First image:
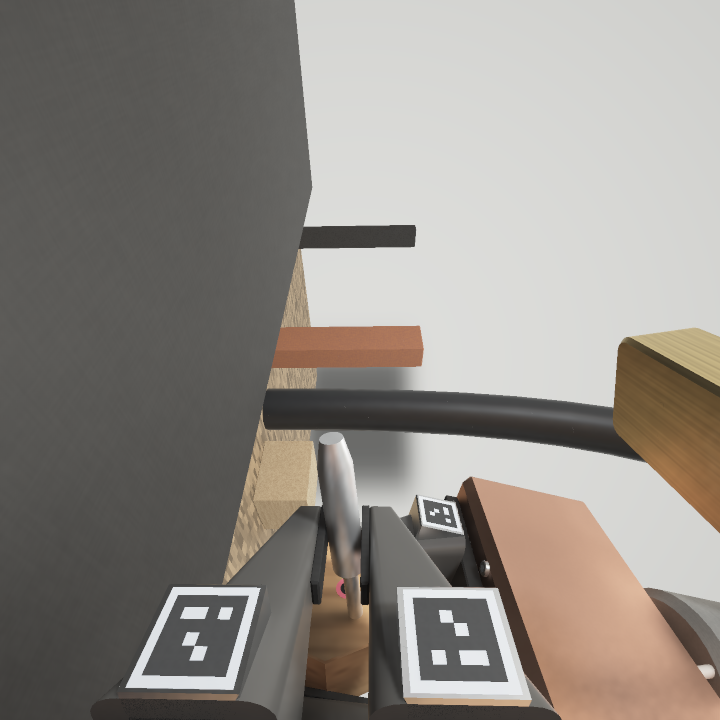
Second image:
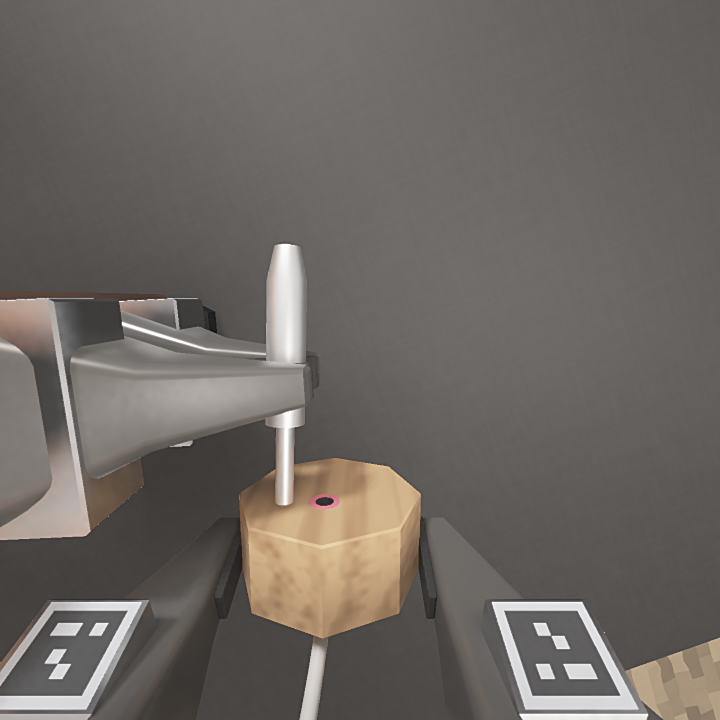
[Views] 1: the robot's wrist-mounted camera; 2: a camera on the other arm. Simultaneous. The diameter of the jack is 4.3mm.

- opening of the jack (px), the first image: (347, 588)
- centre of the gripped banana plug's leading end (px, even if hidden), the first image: (355, 614)
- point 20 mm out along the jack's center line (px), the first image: (345, 536)
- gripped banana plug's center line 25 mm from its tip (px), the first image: (345, 543)
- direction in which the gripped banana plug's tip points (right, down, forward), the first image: [0.10, 0.93, 0.35]
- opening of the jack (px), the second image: (324, 501)
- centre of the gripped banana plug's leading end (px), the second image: (284, 503)
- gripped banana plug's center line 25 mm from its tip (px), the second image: (285, 391)
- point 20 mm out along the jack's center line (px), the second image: (323, 416)
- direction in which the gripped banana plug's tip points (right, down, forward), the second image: [-0.03, 1.00, 0.07]
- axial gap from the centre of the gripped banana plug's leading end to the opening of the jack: 0.9 mm
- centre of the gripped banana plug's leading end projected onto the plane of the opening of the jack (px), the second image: (284, 507)
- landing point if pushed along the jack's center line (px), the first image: (355, 616)
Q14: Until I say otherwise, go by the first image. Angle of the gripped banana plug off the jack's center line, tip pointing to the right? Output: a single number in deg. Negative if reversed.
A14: 5
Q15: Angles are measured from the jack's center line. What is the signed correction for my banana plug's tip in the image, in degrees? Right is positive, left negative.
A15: -5°
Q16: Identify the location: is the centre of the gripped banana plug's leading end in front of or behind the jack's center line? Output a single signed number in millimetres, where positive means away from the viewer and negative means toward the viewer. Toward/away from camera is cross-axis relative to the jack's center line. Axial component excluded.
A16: -8.9
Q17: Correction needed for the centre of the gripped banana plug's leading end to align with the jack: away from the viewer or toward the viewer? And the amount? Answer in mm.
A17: 8.9 mm away
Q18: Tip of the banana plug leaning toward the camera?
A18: Yes
